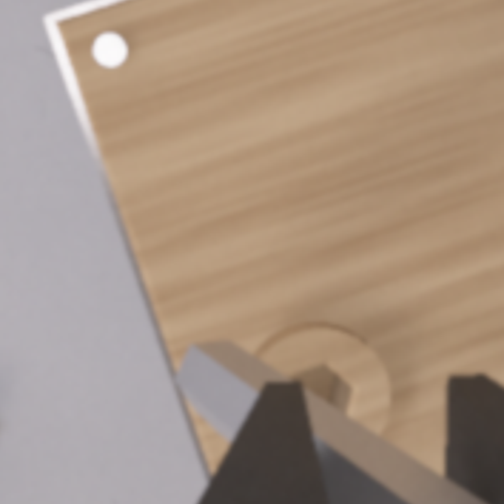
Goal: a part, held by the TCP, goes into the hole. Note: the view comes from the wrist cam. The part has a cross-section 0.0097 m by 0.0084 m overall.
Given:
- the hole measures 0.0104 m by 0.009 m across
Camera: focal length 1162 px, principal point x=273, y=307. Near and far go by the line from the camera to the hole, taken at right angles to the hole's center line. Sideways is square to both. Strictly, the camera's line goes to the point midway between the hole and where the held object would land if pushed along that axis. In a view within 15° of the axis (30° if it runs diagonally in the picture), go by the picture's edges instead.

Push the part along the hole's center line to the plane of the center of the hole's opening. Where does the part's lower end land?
x=204, y=356
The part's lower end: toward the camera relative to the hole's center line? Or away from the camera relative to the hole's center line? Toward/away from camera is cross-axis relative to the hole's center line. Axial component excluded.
toward
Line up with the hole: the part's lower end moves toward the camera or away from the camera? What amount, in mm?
12.9 mm away
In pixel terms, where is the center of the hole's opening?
x=317, y=401
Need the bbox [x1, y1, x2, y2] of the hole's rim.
[282, 366, 353, 436]
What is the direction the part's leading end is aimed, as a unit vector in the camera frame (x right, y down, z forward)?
[-0.31, -0.15, 0.94]
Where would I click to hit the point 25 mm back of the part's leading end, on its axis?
x=273, y=423
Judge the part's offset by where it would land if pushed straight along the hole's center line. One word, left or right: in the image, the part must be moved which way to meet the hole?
right
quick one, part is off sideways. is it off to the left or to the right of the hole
to the left
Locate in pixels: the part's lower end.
x=210, y=374
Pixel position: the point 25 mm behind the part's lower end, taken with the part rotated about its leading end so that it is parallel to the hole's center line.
x=234, y=439
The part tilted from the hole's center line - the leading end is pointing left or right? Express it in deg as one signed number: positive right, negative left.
-10.0
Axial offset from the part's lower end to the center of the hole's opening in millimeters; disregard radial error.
8.4 mm
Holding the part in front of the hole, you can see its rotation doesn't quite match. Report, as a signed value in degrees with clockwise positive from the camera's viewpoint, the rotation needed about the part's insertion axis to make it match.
-15.5 degrees
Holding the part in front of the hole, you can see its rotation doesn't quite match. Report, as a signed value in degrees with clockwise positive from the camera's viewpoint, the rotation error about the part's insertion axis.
+15.5 degrees
